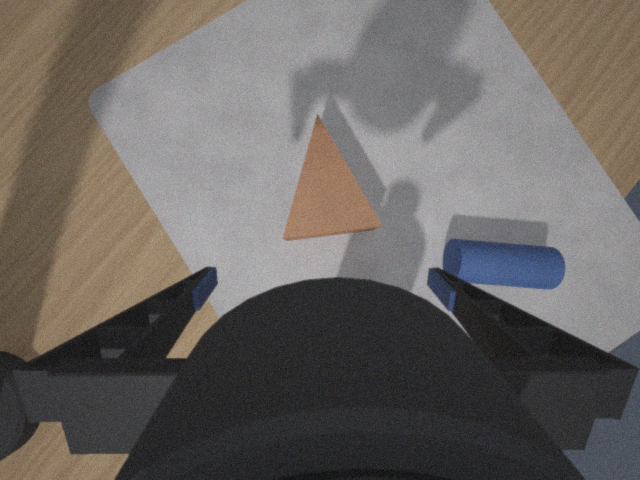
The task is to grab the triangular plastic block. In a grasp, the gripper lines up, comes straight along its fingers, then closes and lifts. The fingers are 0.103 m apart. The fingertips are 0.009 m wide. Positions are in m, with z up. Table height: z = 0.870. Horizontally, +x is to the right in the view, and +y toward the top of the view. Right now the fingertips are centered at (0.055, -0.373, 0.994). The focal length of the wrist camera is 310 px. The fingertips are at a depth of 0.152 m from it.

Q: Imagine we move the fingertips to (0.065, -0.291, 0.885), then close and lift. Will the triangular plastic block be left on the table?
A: No
